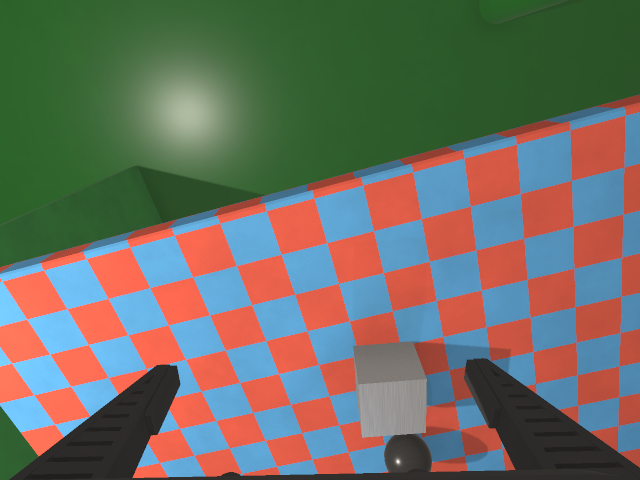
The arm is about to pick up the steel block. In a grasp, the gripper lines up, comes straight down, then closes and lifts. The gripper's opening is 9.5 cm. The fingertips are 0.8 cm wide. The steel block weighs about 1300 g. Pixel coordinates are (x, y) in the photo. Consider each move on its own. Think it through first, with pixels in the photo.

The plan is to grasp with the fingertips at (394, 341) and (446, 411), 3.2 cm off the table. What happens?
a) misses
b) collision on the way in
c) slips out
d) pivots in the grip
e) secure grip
Way in: clear.
The fingers overlap it by 1.8 cm from their tips.
They meet a corner or a slope.
That's too steep for friction to hold.
Answer: c

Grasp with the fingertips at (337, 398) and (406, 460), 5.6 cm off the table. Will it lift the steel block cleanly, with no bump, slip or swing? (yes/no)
Way in: clear.
Between the pads: nothing. They close 0.5 cm short of it.
Answer: no
